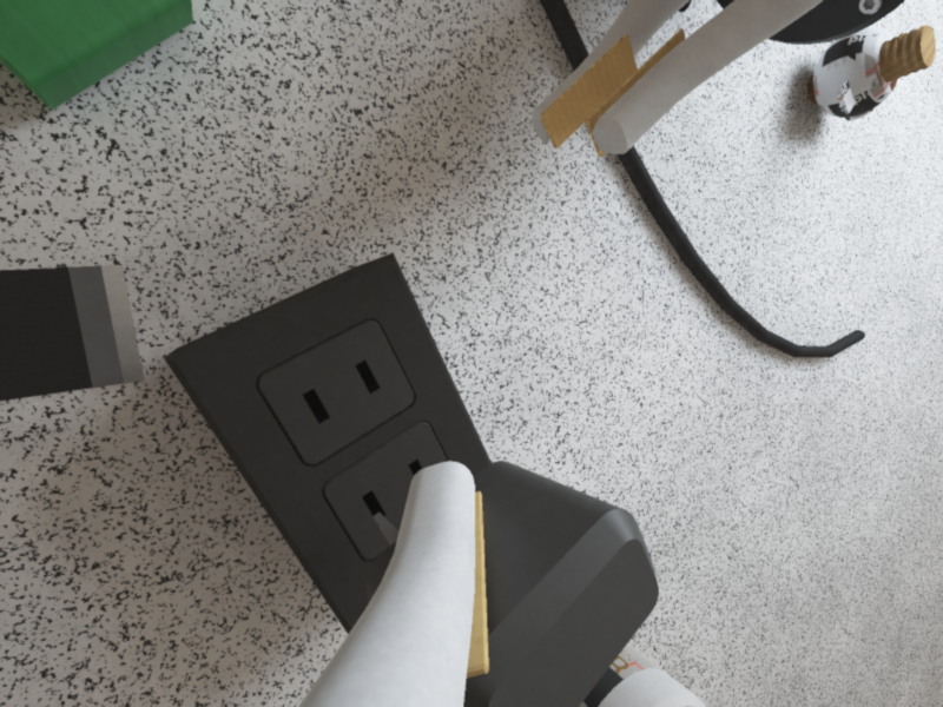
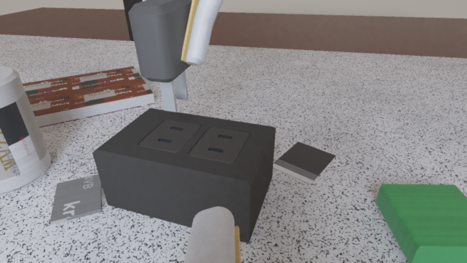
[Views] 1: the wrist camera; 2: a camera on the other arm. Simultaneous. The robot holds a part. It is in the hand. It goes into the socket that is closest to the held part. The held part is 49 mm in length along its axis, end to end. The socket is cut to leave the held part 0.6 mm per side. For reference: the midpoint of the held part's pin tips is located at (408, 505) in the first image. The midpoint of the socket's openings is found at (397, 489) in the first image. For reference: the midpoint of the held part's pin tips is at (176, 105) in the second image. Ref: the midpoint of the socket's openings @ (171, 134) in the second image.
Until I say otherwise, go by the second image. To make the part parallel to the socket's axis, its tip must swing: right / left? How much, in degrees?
left, 1°
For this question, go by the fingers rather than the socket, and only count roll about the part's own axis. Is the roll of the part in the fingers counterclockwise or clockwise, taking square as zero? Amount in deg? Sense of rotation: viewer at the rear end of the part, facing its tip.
counterclockwise, 7°
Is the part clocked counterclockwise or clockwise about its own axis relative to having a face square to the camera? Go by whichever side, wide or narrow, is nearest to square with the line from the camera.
clockwise
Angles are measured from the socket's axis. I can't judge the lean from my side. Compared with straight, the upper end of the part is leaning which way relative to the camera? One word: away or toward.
toward
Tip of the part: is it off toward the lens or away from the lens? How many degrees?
Away from the lens, 2°
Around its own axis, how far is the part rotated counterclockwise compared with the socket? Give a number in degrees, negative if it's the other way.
1
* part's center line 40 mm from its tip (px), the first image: (535, 605)
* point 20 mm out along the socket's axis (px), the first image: (431, 522)
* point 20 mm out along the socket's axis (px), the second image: (166, 99)
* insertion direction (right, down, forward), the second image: [0.01, 0.86, 0.50]
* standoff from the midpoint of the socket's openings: 16.6 mm
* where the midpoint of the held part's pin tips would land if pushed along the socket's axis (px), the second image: (180, 133)
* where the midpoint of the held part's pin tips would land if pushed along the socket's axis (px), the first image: (382, 480)
